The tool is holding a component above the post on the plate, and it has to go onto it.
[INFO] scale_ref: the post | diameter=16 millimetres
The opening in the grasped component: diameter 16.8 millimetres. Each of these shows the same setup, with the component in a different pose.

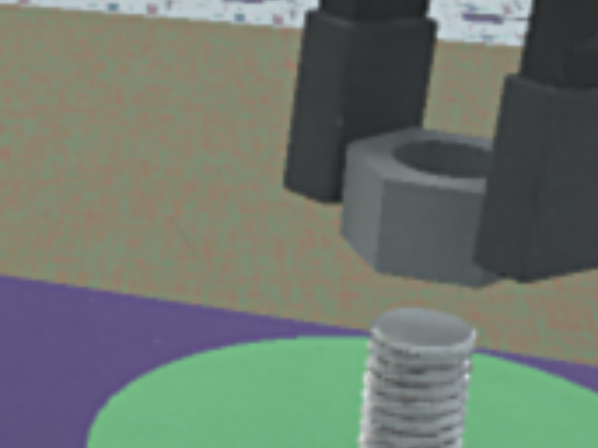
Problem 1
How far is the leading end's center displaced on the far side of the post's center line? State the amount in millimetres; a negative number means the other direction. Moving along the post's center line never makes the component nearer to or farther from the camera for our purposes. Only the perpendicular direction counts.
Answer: 1.2
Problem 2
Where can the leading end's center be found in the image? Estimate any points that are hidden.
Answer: (440, 251)
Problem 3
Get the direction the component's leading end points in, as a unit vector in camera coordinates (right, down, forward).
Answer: [-0.10, 0.86, 0.49]

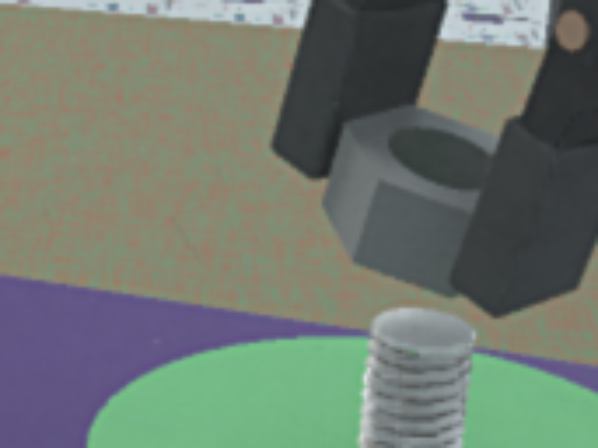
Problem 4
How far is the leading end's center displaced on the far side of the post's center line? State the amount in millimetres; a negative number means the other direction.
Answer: 2.5
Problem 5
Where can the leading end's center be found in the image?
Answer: (417, 240)
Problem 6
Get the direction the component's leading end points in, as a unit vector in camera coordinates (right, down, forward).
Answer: [-0.29, 0.74, 0.61]

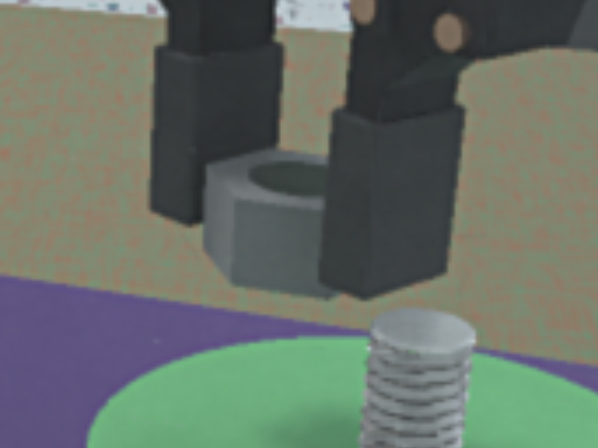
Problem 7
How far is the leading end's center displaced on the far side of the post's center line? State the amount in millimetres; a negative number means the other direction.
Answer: 18.2
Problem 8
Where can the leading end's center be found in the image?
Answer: (296, 264)
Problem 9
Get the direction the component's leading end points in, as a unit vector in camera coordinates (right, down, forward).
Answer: [-0.10, 0.86, 0.49]

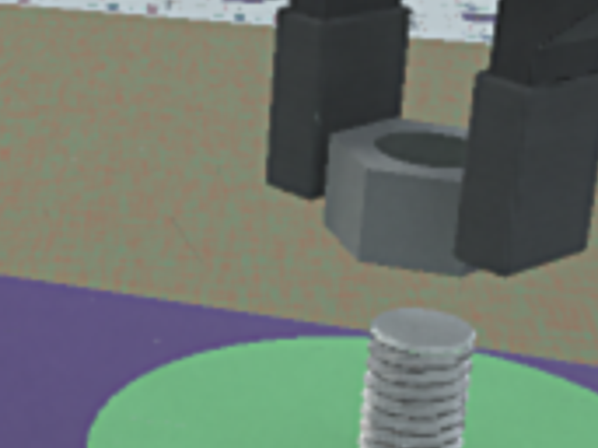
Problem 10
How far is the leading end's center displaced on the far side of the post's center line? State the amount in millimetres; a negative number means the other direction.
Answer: 4.1
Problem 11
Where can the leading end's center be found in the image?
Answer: (422, 241)
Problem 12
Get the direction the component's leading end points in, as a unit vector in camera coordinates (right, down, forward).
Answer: [-0.10, 0.86, 0.49]

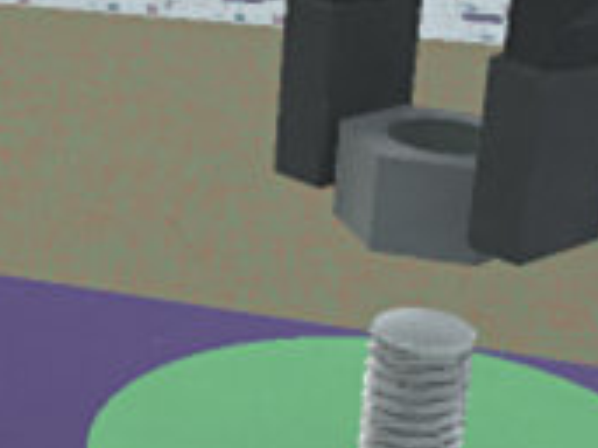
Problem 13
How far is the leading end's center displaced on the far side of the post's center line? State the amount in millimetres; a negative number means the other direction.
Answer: 0.0
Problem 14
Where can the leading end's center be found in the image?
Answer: (434, 229)
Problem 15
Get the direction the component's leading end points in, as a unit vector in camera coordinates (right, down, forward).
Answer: [-0.10, 0.86, 0.49]

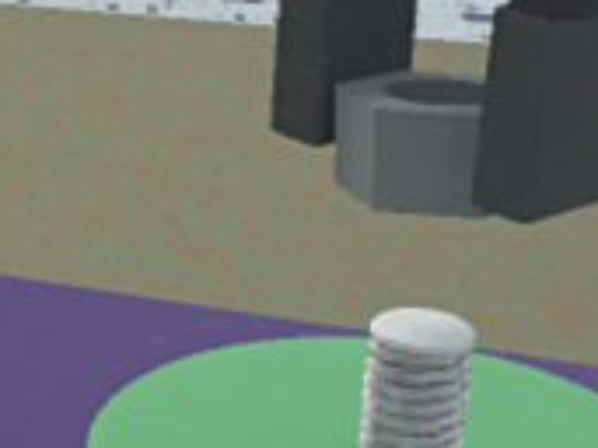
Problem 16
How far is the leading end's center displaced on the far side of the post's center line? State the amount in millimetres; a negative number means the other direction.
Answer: -4.8
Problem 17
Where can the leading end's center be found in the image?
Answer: (439, 191)
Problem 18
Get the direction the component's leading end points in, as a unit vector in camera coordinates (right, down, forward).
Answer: [-0.04, 0.90, 0.44]

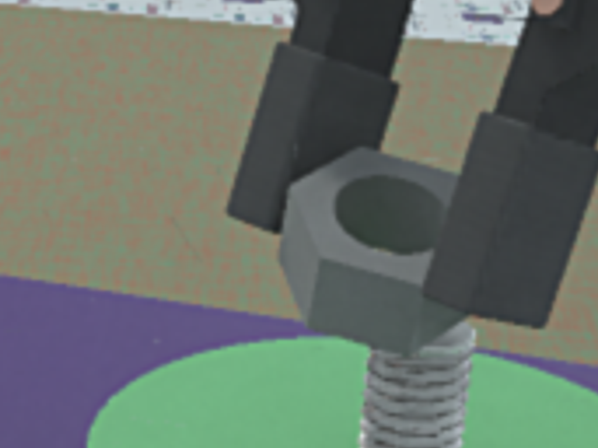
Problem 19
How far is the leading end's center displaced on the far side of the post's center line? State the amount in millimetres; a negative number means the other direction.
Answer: 0.2
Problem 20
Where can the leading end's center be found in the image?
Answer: (375, 287)
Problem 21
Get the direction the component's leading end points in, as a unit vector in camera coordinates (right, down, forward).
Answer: [-0.19, 0.63, 0.76]
